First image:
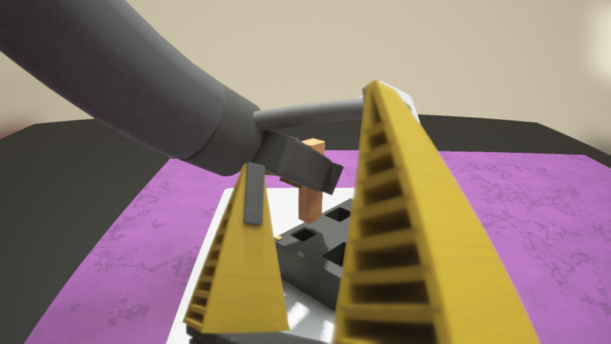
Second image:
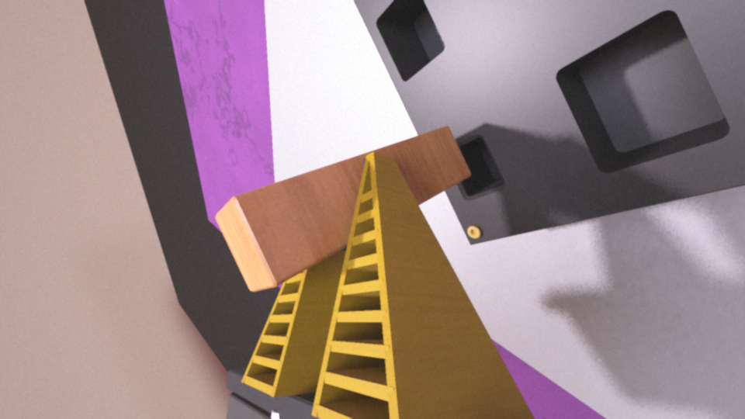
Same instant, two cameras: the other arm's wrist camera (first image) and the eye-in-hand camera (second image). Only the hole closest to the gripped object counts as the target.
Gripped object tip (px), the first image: (309, 218)
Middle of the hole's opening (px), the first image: (303, 233)
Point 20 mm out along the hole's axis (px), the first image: (304, 215)
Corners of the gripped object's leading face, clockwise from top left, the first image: (298, 219), (310, 212), (321, 217), (308, 224)
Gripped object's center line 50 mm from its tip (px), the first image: (311, 169)
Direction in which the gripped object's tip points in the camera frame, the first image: [-0.02, 0.93, 0.36]
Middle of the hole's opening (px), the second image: (472, 169)
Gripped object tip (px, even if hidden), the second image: (443, 158)
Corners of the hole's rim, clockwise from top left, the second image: (445, 154), (479, 136), (502, 185), (466, 198)
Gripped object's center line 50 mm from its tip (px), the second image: (338, 205)
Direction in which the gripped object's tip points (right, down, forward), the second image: [0.69, -0.33, 0.64]
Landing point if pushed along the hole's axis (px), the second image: (462, 149)
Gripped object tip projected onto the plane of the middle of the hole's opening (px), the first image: (309, 230)

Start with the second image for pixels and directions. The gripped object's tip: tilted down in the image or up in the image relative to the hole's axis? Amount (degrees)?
0°

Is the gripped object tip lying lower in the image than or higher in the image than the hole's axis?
Higher

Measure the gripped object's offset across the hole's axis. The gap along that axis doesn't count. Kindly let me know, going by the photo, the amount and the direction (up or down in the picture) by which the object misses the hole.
Up, 8.3 mm

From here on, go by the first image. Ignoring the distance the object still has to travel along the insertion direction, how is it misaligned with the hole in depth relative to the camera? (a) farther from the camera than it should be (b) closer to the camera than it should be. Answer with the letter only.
a

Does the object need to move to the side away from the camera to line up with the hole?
No
